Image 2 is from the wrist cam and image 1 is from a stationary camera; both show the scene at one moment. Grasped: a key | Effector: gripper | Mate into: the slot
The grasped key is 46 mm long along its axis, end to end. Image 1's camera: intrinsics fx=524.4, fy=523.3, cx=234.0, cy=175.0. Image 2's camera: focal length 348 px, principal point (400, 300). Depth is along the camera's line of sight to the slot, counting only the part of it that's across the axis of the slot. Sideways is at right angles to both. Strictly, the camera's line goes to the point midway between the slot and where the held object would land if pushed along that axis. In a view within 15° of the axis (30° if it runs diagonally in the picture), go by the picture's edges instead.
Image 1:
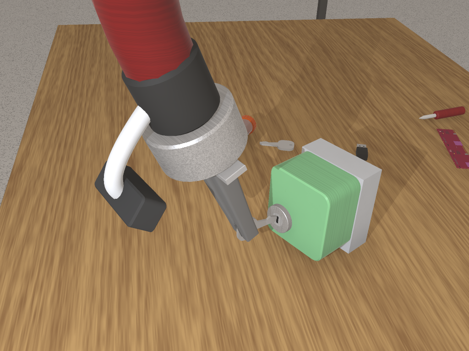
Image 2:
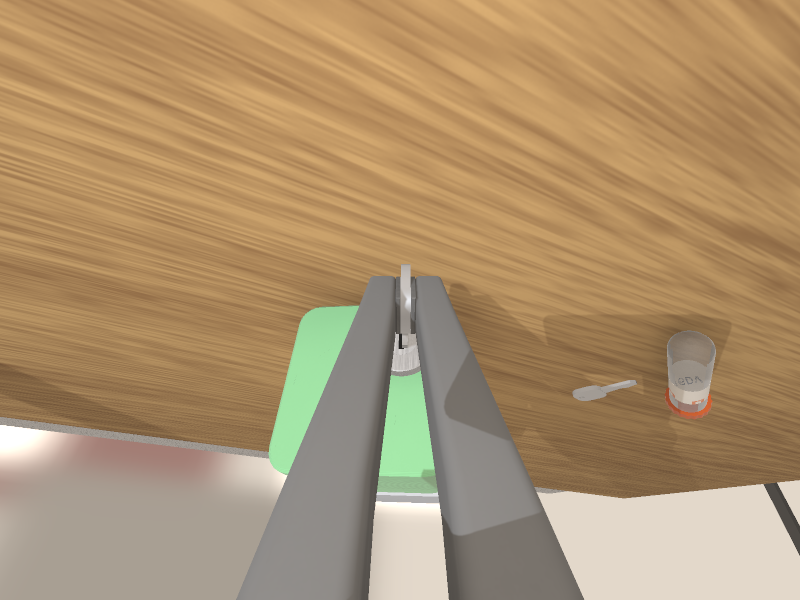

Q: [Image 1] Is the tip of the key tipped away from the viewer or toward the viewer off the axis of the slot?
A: toward
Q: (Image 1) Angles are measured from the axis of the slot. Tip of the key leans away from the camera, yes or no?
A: No
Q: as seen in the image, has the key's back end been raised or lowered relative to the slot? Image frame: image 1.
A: it's been raised.
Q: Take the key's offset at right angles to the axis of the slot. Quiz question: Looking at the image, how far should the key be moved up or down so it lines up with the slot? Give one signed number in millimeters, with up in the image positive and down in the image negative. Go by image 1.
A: -3 mm
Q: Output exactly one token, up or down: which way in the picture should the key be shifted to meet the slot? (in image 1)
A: down
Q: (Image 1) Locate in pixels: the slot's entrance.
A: (277, 219)
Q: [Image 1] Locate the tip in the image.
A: (276, 216)
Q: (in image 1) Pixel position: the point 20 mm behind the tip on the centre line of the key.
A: (259, 223)
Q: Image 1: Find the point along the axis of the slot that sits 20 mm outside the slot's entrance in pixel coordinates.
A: (262, 227)
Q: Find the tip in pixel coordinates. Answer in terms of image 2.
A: (404, 345)
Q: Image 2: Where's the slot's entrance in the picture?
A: (401, 340)
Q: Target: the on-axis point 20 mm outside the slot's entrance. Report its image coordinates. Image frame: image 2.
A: (395, 316)
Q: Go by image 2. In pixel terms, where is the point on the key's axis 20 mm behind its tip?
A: (405, 321)
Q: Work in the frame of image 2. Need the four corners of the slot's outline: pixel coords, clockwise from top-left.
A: (399, 332), (404, 332), (404, 348), (398, 349)
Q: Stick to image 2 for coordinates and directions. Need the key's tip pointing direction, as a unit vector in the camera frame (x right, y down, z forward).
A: [0.00, 0.58, 0.81]
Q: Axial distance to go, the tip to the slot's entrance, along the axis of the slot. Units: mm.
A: 0 mm
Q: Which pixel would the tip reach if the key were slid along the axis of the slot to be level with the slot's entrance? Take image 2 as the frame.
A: (404, 345)
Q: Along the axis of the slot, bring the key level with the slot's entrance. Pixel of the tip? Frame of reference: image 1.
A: (276, 216)
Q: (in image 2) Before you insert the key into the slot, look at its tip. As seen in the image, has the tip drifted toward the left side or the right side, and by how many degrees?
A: The left side, 7 degrees
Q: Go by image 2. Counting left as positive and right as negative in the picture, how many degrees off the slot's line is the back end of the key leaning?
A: -7°
